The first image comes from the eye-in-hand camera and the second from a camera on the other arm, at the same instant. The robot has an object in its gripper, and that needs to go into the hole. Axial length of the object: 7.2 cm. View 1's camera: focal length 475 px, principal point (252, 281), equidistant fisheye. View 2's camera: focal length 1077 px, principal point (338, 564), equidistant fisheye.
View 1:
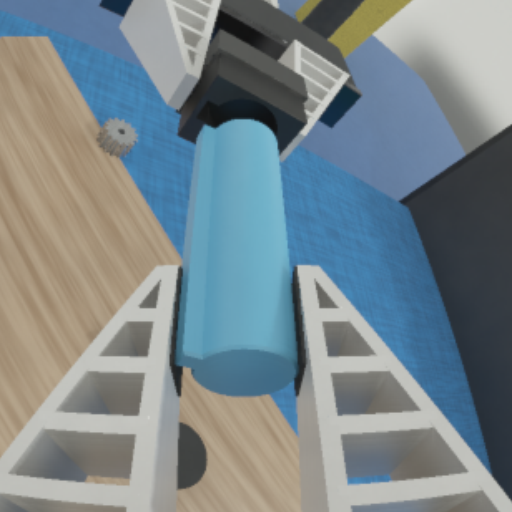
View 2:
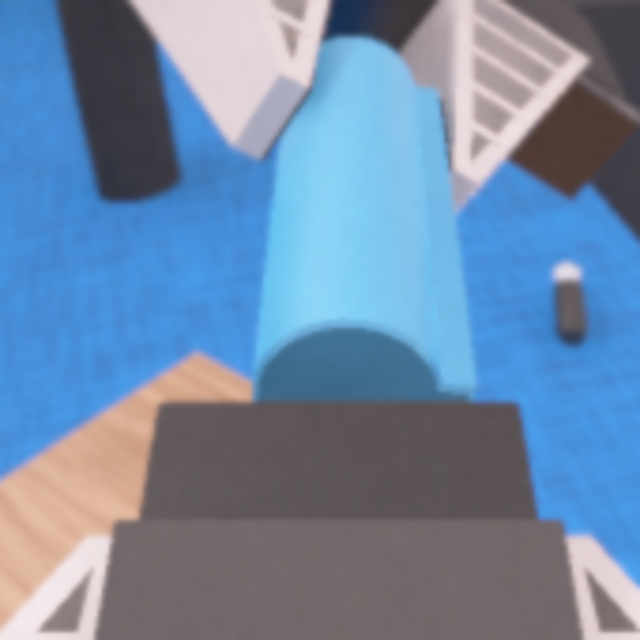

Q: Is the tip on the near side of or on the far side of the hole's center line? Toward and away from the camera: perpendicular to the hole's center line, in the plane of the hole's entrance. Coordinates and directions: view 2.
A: Near side

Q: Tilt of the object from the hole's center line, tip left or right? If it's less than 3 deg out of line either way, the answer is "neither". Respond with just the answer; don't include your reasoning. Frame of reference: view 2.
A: neither

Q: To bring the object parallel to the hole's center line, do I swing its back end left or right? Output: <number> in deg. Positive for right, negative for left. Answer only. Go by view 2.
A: -1

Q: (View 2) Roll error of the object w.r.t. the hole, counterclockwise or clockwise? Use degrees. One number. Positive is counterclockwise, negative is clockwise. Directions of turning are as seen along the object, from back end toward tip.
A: 6

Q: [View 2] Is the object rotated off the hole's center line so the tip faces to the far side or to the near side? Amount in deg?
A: 1 deg to the far side

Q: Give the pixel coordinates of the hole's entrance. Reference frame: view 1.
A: (241, 129)

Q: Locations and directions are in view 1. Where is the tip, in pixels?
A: (242, 147)

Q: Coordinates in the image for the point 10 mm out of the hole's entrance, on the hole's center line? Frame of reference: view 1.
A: (242, 147)

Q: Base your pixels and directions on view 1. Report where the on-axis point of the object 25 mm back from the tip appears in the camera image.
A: (243, 203)

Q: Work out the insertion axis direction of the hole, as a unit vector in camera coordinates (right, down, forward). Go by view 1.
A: [-0.02, -0.78, 0.62]

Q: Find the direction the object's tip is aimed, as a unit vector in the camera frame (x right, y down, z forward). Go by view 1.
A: [-0.02, -0.77, 0.64]

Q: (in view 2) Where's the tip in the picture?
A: (347, 397)

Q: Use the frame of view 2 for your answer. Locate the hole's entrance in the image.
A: (338, 497)

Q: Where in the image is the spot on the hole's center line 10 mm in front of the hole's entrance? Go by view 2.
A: (338, 427)

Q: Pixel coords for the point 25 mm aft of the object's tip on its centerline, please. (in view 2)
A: (349, 261)

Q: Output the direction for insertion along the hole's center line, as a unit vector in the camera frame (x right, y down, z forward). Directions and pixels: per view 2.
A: [0.00, 0.77, -0.64]

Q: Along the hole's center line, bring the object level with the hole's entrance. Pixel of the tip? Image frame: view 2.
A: (348, 484)

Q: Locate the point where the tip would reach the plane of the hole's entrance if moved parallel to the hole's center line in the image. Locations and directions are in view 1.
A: (242, 124)
